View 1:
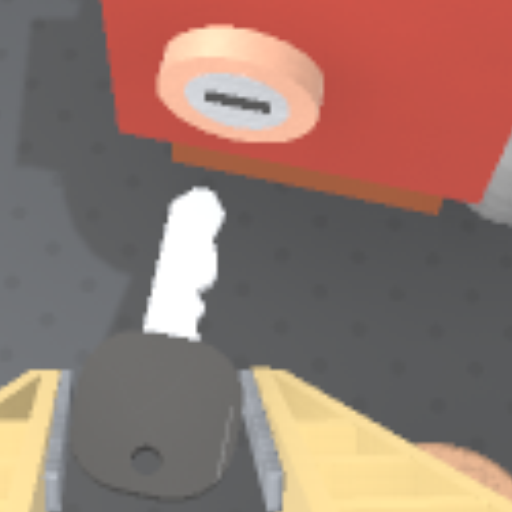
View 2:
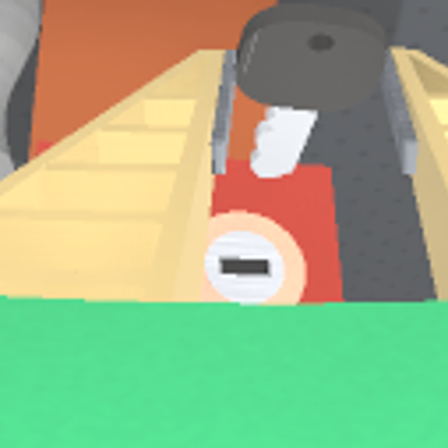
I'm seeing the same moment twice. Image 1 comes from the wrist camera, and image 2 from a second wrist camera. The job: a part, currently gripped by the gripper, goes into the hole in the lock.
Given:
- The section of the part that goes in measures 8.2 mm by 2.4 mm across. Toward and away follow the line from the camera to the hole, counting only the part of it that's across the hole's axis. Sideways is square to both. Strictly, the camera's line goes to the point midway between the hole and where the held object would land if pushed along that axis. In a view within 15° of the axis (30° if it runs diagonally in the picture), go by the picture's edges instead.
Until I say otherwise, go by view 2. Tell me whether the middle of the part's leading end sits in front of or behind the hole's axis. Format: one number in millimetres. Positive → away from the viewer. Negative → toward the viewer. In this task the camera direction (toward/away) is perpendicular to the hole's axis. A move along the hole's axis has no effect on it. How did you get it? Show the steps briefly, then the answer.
View 2: tip at (266, 171), hole at (244, 267)
View 1: tip at (203, 192), hole at (236, 101)
Let g be the gap along the axis, d the offset away from view 2's camera, and s the offset to the right in view 2
s ≈ -3.8 mm
In view 2 it looks 16.7 mm out along the axis: 0.48 g + 0.88 d + 0.02 s = 16.7
In view 1 it looks 13.7 mm out along the axis: 0.88 g + 0.46 d - 0.16 s = 13.7
Solving: g = 6.9 mm, d = 15.3 mm
Final answer: 15.3
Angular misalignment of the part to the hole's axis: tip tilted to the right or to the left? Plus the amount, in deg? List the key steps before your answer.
Tip at (266, 171)
30 mm back along its center line: (304, 72)
If it were straight, that would be at (311, 73)
The difference has a component of 6.1 px to the left
At about 6.46 px/mm, that's 6.1 / 6.46 = 0.9 mm
Its rear end leans asin(0.9 / 30) = 2° that way, so its tip points to the right
Final answer: Right, 2°
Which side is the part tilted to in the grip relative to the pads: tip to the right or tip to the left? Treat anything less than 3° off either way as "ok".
Left
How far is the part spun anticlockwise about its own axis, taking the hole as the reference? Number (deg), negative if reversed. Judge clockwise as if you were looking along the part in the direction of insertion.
-3
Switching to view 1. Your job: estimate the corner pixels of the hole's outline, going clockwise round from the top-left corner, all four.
(203, 89), (270, 102), (269, 114), (204, 101)
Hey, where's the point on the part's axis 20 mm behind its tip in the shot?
(176, 323)
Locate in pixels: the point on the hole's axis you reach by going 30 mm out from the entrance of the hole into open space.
(186, 308)
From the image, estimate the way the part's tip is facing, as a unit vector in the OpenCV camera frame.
[0.21, -0.91, 0.36]
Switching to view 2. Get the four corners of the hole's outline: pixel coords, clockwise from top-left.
(219, 257), (269, 260), (270, 276), (219, 273)
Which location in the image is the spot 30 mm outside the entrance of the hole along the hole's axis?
(287, 181)
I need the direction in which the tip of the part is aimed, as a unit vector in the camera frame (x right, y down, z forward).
[-0.21, 0.66, 0.72]
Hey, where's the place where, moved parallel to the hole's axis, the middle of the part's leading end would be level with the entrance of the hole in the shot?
(257, 191)
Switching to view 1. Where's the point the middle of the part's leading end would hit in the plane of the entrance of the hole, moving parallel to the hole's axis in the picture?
(214, 150)
